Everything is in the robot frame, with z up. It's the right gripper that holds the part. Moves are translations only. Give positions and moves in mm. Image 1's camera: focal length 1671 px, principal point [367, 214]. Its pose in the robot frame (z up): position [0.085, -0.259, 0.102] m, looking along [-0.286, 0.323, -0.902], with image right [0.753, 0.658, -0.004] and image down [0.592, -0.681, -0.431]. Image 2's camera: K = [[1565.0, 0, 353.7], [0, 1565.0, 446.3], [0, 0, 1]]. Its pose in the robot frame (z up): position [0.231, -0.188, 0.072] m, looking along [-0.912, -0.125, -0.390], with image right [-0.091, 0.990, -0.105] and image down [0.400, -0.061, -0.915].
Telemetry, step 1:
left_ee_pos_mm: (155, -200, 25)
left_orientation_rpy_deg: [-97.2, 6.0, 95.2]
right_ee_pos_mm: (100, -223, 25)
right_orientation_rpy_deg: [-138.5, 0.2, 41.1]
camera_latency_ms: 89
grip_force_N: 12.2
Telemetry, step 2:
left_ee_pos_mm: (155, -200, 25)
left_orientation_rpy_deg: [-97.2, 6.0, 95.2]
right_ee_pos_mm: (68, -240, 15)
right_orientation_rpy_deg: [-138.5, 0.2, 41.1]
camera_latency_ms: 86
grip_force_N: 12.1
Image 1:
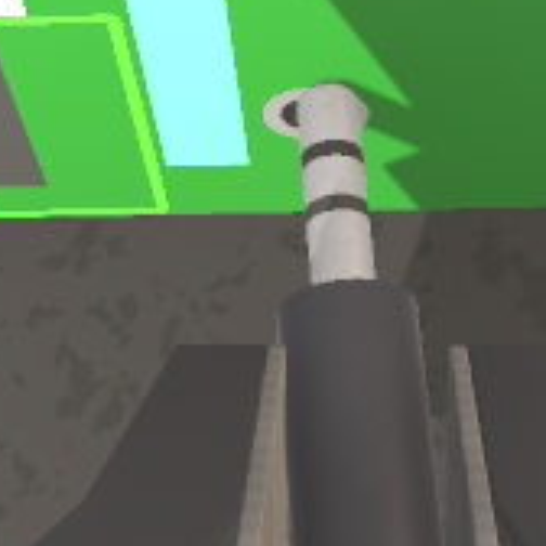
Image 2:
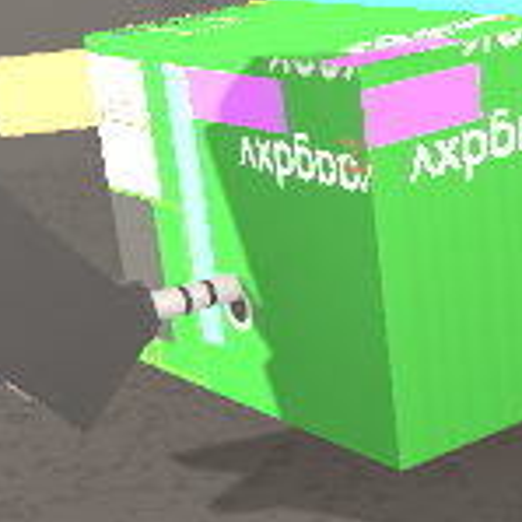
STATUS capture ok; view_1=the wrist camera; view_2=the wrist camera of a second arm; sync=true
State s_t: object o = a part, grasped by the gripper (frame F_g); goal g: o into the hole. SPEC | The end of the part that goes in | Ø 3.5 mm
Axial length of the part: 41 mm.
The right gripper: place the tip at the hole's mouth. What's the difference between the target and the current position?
(-1, 0, -3)
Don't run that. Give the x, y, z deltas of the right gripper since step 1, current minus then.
(-32, -17, -10)
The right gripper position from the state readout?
(68, -240, 15)
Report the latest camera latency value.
86 ms
